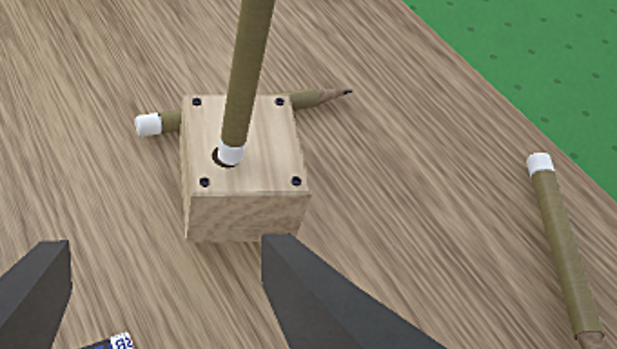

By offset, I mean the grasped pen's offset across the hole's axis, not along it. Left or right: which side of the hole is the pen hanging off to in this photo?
right
